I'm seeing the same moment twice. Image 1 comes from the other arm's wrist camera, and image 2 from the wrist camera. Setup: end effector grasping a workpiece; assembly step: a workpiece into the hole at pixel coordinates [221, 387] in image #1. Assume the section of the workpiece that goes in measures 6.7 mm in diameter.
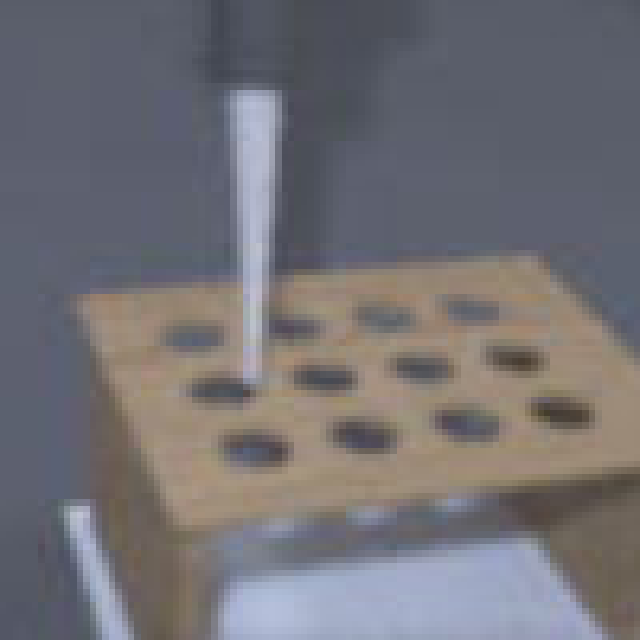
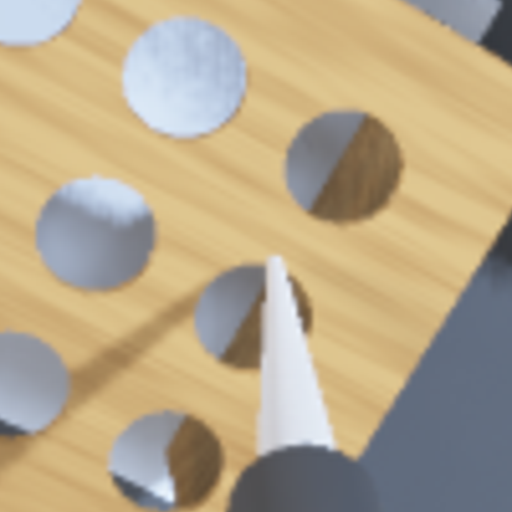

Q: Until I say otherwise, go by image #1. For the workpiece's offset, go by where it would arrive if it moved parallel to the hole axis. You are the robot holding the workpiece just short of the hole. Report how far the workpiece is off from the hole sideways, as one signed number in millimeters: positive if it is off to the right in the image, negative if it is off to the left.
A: +4.2 mm

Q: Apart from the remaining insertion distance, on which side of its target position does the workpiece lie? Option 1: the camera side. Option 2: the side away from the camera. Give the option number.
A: 1

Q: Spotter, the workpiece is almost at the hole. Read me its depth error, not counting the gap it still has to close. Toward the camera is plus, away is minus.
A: +5.3 mm

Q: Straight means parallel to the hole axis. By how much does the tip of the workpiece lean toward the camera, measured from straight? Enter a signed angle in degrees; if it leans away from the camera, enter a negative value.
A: 7°

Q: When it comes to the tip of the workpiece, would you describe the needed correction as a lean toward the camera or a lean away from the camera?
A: Away

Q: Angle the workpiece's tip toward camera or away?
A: away

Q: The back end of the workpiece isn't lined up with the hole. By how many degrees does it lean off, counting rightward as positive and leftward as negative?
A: -2°
